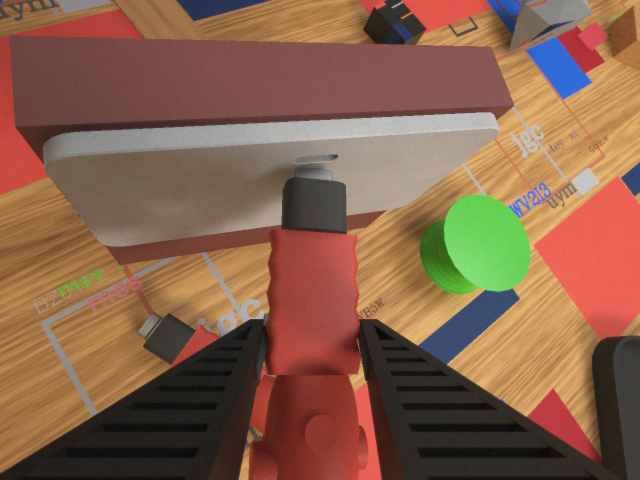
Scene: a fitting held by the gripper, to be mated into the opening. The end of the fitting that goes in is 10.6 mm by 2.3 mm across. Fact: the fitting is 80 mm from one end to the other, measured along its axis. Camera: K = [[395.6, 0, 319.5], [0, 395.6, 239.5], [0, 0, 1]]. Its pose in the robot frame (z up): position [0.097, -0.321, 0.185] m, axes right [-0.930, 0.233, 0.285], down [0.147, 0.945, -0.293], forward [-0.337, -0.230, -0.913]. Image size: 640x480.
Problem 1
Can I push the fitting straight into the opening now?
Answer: No. Tilt the fitting's tail end 13° to the right and 5° away from the viewer, pivoting on its tip. Twist it 2° clockwise, as seen from its tail end. Shift the fitting 1.3 mm to the right and 3.6 mm toward the viewer. Then push it straight in.

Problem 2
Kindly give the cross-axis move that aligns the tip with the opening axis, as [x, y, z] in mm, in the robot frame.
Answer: [0.1, 0.0, 3.8]

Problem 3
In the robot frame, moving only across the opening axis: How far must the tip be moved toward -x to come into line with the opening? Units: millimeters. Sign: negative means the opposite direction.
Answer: -0.1

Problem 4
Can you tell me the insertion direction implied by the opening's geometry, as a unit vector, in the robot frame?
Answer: [0.00, -1.00, 0.00]

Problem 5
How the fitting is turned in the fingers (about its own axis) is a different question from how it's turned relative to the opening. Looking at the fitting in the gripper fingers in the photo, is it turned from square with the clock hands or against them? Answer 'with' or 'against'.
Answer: with

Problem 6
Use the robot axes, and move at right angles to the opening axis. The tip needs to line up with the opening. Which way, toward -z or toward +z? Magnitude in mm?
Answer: +z, 3.8 mm

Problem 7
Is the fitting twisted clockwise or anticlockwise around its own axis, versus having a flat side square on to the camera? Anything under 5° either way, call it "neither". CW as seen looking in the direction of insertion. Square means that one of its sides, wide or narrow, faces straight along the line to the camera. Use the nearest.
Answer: clockwise

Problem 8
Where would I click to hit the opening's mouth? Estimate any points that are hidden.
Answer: [316, 159]

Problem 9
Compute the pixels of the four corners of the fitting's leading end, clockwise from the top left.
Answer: [296, 166], [332, 170], [330, 174], [295, 170]

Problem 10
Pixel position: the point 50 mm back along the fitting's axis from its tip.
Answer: [312, 365]

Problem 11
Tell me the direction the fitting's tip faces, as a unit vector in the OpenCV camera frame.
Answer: [0.00, -0.96, 0.29]

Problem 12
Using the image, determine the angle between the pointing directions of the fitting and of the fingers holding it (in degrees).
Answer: 56°

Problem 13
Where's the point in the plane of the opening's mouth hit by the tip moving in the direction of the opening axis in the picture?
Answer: [312, 166]

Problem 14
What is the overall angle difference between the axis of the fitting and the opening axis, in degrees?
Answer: 14°
